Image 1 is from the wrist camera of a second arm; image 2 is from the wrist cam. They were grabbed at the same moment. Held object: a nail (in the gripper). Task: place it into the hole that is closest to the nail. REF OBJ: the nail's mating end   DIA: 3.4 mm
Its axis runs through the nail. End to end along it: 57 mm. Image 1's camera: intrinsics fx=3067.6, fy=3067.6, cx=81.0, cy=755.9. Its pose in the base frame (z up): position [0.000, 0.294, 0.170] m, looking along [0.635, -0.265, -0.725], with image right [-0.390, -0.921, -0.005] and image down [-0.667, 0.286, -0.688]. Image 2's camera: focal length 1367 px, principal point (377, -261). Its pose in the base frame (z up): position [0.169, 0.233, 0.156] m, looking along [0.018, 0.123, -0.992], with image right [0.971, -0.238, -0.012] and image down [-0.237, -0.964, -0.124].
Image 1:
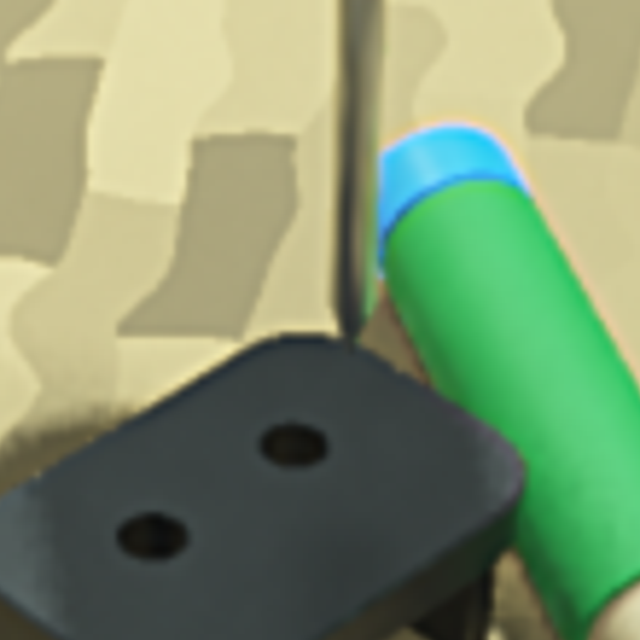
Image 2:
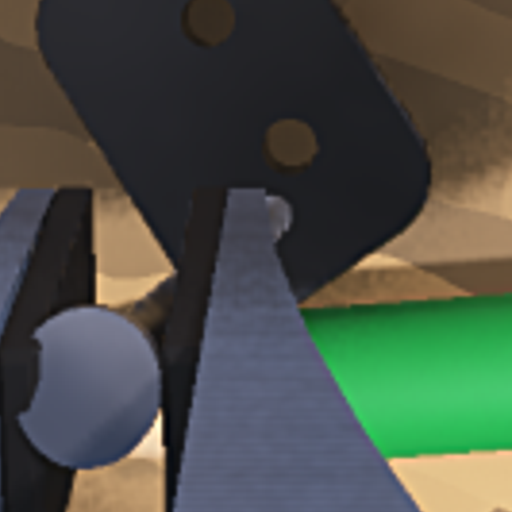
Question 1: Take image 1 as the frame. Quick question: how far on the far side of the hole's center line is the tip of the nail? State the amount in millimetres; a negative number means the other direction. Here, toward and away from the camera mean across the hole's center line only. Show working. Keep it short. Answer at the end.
Tip at (350, 351), hole at (294, 445)
Gap along the axis ≈ 8.5 mm
Pushed straight in, it lands at (343, 440)
Its miss has a component of 8.5 px to the far side
Scale that way ≈ 8.78 px/mm
Offset = 8.5 / 8.78 = 1.0 mm
Answer: +1.0
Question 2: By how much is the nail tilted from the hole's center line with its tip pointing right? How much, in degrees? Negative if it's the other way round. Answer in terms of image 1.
+2
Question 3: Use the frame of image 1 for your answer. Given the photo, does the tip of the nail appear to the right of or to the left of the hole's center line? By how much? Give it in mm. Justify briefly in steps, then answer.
Tip at (350, 351), hole at (294, 445)
Gap along the axis ≈ 8.5 mm
Pushed straight in, it lands at (343, 440)
Its miss has a component of 49.0 px right
Scale that way ≈ 13.46 px/mm
Offset = 49.0 / 13.46 = 3.6 mm
Answer: right, 3.6 mm
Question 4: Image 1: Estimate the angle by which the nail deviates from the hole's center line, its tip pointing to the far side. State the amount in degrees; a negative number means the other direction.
+6
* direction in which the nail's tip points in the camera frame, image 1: [0.05, 0.62, 0.79]
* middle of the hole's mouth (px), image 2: (289, 147)
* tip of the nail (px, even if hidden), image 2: (282, 206)
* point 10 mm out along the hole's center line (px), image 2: (281, 166)
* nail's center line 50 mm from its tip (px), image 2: (128, 349)
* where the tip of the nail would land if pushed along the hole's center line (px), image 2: (289, 187)
